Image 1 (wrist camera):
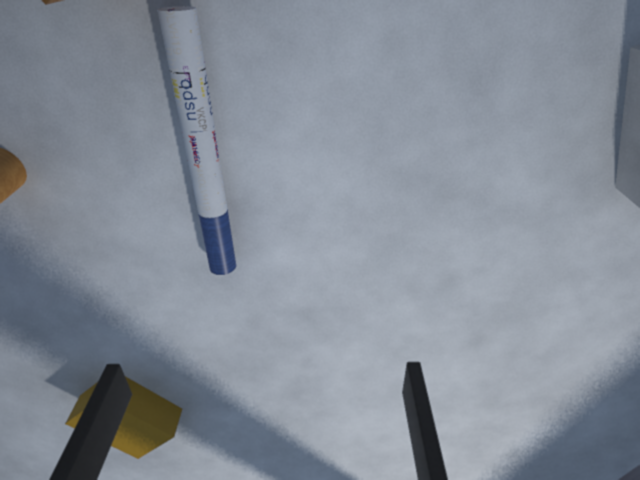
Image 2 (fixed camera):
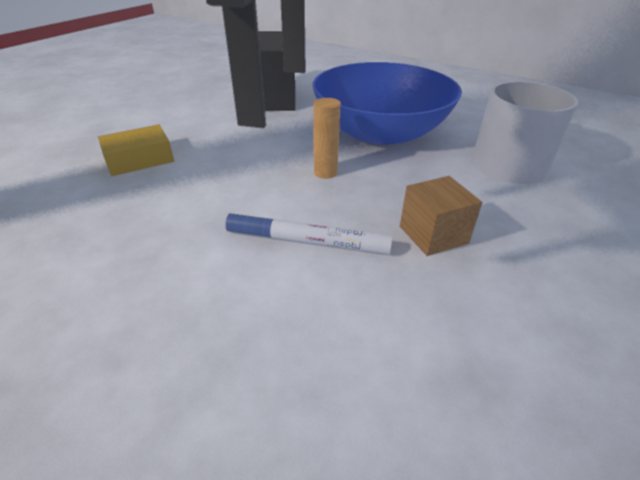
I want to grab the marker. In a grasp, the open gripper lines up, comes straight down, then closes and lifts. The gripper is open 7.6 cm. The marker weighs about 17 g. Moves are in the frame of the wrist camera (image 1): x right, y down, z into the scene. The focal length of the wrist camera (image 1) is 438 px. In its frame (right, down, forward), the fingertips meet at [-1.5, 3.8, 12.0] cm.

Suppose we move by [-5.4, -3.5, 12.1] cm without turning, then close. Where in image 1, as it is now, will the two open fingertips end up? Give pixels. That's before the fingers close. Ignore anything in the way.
[125, 246] and [263, 245]

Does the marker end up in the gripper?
No.

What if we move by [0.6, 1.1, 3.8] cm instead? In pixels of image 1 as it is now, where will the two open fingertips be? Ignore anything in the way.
[190, 377] and [401, 375]

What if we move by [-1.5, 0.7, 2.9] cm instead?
[121, 373] and [344, 371]
